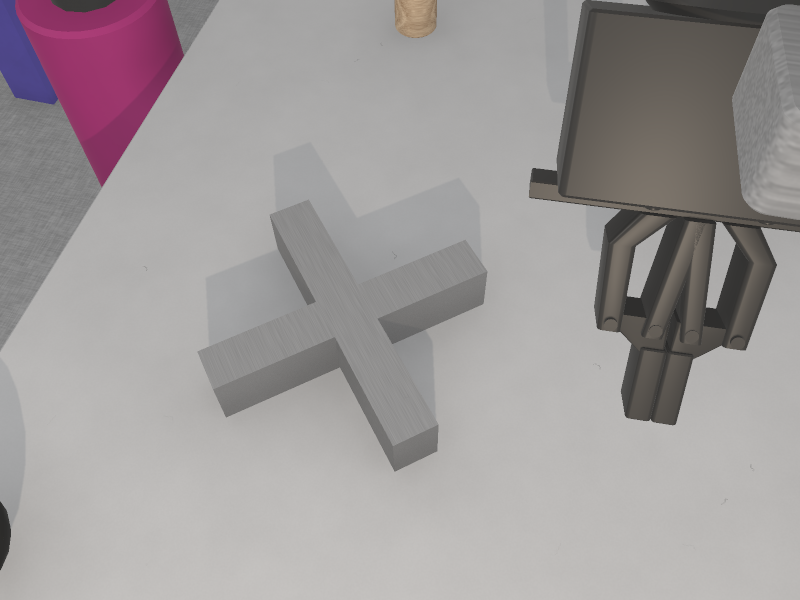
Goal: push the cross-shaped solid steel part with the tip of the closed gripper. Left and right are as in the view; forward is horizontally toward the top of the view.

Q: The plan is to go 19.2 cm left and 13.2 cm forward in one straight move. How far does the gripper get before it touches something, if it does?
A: All the way
